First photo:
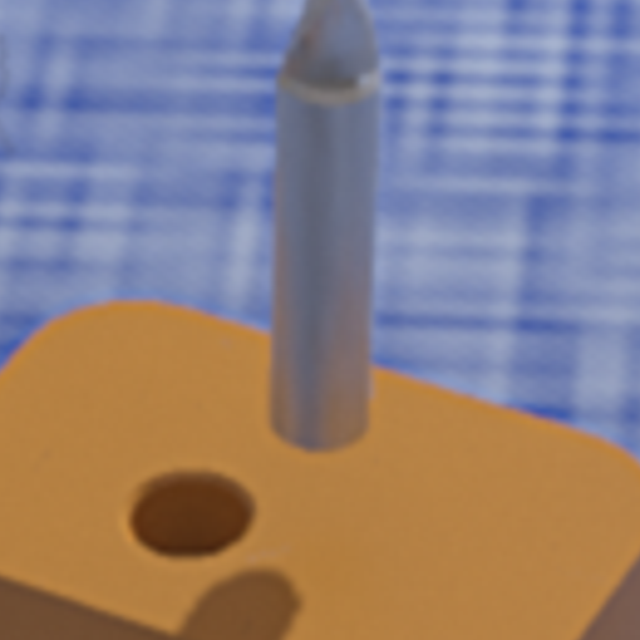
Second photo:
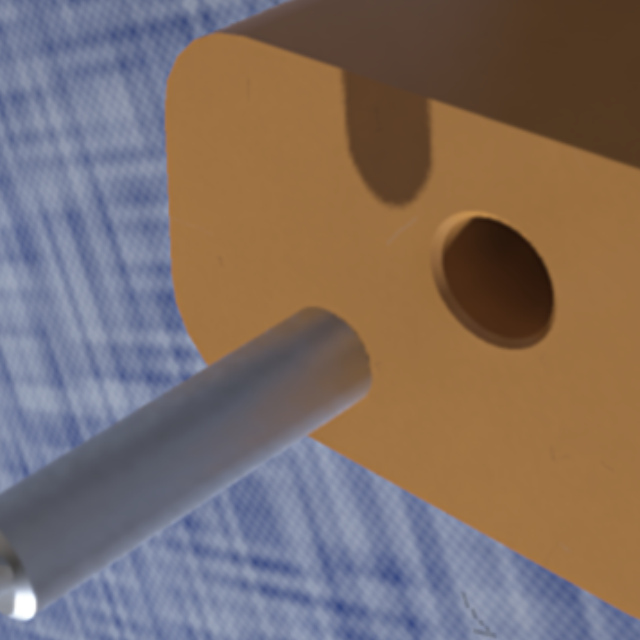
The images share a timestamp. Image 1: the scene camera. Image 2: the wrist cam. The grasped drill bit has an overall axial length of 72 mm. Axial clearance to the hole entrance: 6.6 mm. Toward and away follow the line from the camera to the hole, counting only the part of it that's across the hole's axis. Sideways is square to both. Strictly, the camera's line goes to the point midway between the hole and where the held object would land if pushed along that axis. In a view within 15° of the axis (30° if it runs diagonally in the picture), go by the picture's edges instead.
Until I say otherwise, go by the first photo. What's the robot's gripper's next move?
Tilt the grasped drill bit's back end 3 deg left and 3 deg closer to the camera, pivoting on its leading end. Shift the grasped drill bit 10.1 mm left and 1.4 mm closer to the camera. Then slide it straight in.
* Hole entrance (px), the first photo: (188, 514)
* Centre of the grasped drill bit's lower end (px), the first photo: (318, 428)
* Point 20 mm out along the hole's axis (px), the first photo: (176, 306)
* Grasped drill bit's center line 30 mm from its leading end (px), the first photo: (328, 96)
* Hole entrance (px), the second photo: (491, 280)
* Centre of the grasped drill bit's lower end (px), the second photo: (338, 349)
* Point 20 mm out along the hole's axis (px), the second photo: (295, 396)
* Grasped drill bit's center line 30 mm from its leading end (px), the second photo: (18, 552)
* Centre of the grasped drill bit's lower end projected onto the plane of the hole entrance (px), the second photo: (397, 314)
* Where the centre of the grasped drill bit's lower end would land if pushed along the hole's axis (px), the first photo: (321, 495)
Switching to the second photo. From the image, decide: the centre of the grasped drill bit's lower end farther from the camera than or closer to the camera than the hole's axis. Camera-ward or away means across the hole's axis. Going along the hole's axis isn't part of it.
Farther
